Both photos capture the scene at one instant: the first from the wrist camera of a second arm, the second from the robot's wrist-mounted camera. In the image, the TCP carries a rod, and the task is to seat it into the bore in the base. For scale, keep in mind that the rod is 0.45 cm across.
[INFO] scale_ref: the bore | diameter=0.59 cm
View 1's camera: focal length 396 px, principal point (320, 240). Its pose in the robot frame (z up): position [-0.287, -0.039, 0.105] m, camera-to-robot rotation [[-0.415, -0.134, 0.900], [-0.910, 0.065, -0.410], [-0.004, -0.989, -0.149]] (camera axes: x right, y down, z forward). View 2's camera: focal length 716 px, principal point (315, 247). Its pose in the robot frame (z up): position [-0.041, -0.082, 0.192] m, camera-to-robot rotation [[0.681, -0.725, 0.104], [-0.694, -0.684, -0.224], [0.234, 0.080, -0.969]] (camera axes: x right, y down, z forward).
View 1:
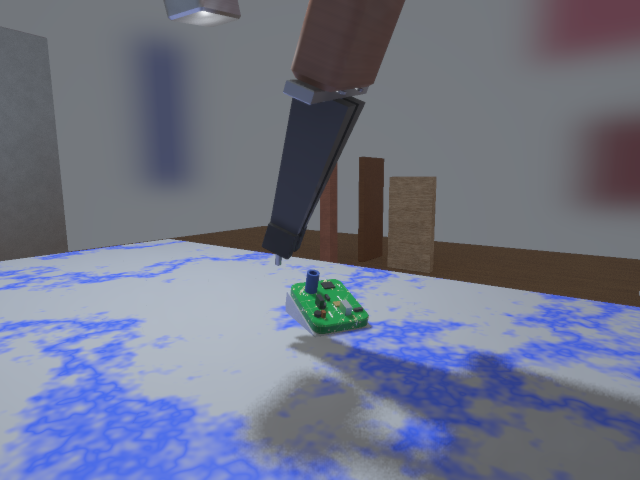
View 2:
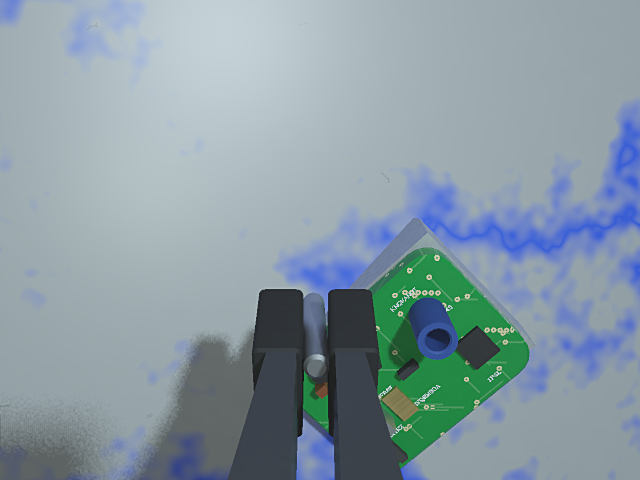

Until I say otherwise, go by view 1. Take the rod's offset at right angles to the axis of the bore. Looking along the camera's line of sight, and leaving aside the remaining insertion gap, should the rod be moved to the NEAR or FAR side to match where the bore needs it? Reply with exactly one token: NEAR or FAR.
FAR
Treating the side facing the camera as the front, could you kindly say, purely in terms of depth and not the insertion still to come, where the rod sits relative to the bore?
In front of it
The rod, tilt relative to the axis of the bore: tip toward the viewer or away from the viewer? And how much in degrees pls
toward, 1 deg
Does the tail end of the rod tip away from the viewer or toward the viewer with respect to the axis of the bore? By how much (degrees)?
away, 1 deg
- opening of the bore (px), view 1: (313, 272)
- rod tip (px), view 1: (278, 264)
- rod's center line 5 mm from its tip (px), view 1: (278, 258)
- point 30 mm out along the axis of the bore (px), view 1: (318, 236)
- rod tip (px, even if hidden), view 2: (313, 301)
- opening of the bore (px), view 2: (437, 341)
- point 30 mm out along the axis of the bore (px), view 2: (464, 406)
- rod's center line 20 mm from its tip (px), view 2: (315, 341)
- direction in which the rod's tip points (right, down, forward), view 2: [-0.02, -0.29, 0.96]
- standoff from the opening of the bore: 16 mm
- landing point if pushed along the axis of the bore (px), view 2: (312, 276)
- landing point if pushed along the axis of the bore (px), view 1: (276, 284)
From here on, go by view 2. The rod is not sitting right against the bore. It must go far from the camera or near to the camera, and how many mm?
Far from the camera, by 23 mm.
